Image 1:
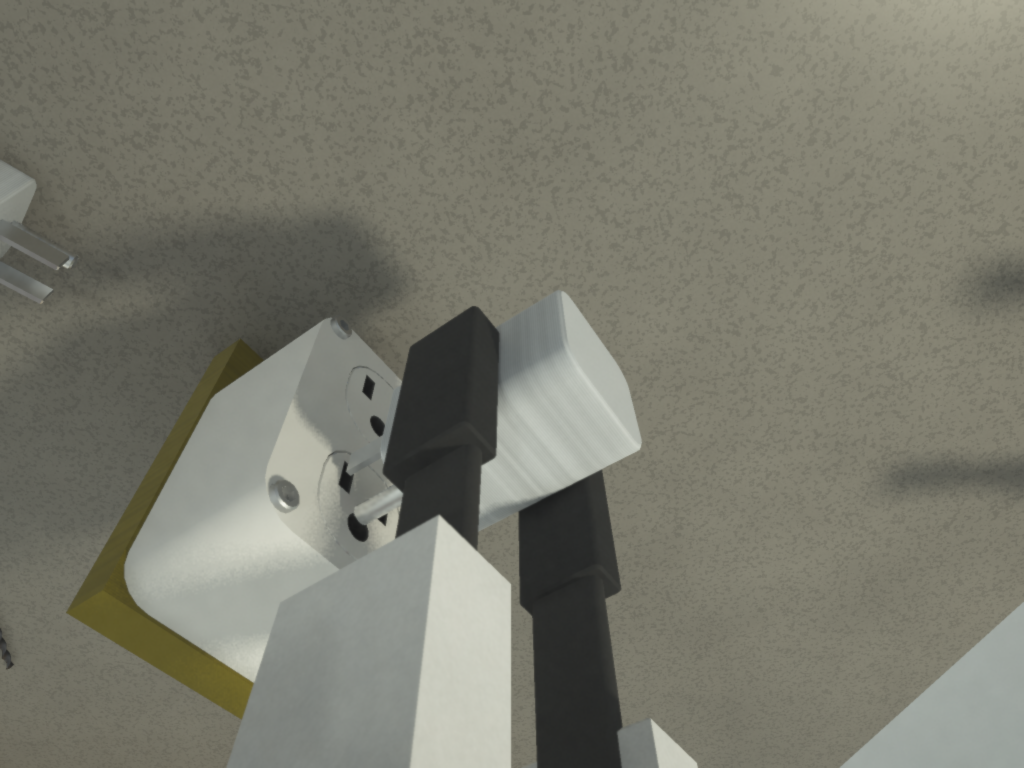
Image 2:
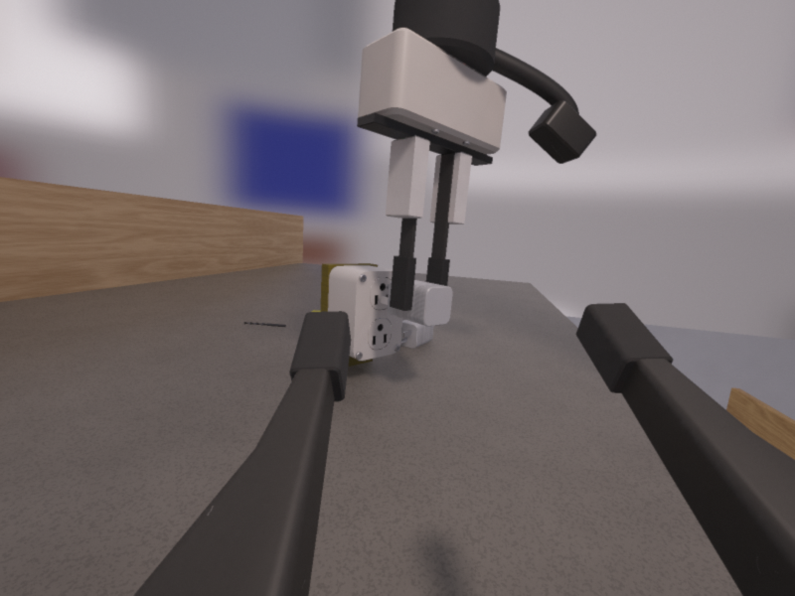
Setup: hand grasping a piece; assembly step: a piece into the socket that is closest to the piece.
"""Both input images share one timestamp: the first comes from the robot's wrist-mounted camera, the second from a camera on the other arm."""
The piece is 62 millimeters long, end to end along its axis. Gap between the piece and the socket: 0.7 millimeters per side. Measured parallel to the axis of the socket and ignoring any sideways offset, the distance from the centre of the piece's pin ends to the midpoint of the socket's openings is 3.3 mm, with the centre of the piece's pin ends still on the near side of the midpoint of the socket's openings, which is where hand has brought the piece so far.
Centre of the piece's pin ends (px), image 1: (364, 497)
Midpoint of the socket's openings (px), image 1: (362, 508)
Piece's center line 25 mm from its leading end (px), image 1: (452, 448)
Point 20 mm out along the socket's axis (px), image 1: (430, 470)
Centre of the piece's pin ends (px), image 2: (387, 293)
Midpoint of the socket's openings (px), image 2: (382, 293)
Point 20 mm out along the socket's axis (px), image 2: (397, 297)
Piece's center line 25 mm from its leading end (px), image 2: (406, 298)
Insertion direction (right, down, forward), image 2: [-0.66, -0.17, 0.73]
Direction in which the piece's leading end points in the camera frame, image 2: [-0.65, -0.17, 0.74]
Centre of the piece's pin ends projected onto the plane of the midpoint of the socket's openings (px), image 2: (384, 292)
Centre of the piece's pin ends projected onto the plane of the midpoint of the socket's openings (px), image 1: (353, 504)
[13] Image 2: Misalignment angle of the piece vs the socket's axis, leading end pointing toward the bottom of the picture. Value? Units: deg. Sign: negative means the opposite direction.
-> -0.2
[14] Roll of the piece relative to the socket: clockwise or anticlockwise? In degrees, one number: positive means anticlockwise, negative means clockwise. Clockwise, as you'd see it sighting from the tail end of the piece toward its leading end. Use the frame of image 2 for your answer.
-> -1.7
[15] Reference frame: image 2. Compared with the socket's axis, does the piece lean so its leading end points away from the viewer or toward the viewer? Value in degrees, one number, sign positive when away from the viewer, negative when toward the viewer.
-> 0.7
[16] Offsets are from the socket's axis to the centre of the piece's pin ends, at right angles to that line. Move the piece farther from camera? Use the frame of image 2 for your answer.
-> No
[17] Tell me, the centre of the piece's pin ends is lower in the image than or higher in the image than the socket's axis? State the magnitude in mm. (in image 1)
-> 2.0 mm higher
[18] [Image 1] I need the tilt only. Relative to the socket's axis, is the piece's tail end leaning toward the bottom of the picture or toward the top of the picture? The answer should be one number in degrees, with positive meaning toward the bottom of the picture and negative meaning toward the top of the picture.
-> 0.6
